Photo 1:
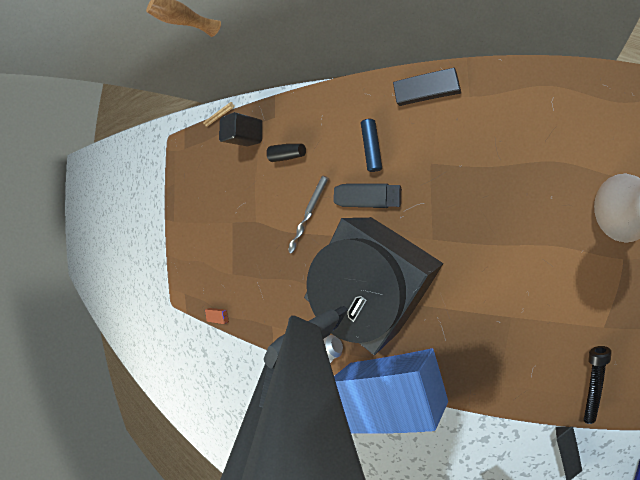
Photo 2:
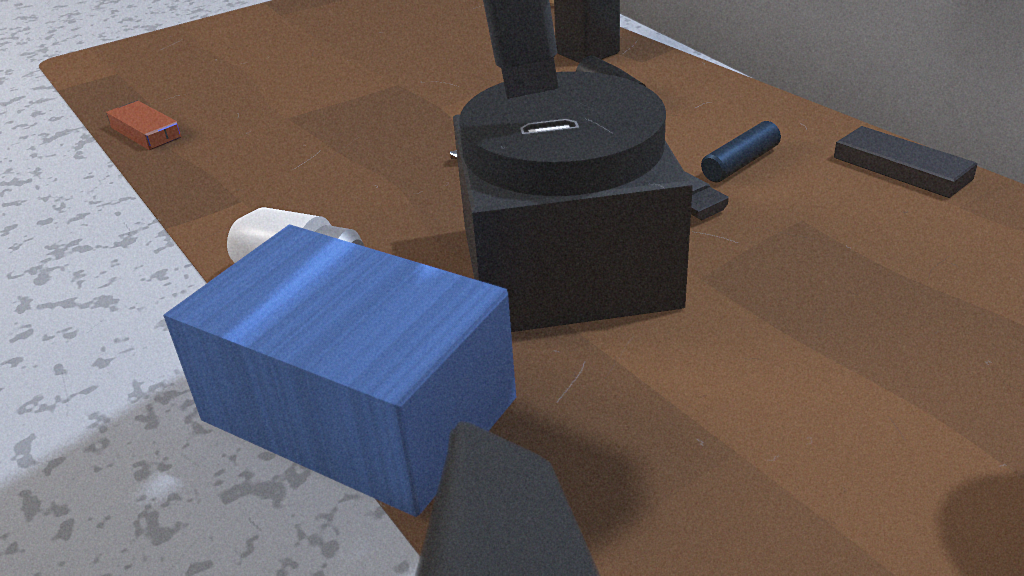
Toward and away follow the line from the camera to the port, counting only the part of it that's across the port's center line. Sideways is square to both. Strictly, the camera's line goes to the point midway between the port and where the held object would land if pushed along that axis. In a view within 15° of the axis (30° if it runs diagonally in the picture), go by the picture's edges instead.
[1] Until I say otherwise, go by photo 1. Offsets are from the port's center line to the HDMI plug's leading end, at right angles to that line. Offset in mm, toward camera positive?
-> -4.5 mm
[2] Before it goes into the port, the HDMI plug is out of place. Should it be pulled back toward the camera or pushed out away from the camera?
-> Pulled back
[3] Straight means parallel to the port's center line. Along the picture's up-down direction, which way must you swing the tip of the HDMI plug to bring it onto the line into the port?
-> Downward
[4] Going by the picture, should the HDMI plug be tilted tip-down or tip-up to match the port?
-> tip-down
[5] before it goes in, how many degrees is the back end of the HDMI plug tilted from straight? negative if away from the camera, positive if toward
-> -6°
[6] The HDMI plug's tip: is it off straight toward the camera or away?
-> Toward, by 6°.
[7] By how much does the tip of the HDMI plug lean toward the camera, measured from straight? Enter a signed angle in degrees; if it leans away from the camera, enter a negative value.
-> 6°
